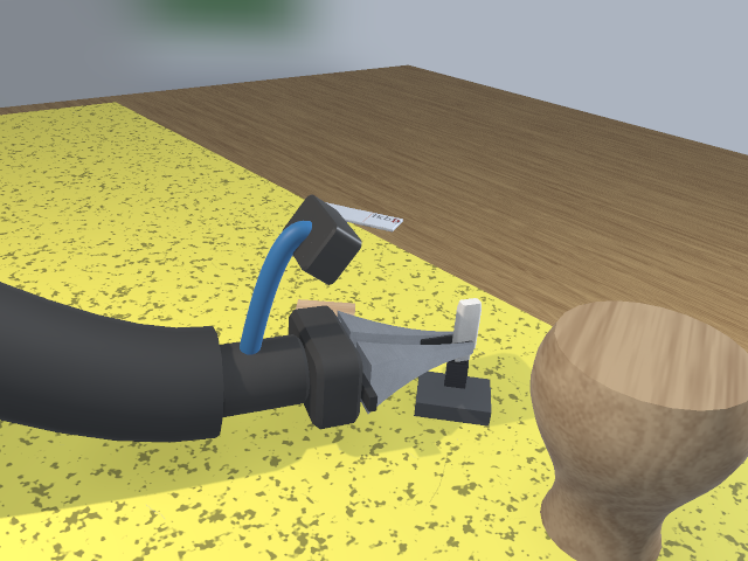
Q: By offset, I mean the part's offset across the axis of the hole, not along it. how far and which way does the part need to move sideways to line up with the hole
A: 2 mm left

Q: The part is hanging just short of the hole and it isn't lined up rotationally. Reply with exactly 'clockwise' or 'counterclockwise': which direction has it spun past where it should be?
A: counterclockwise

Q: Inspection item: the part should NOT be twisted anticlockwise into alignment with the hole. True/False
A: True
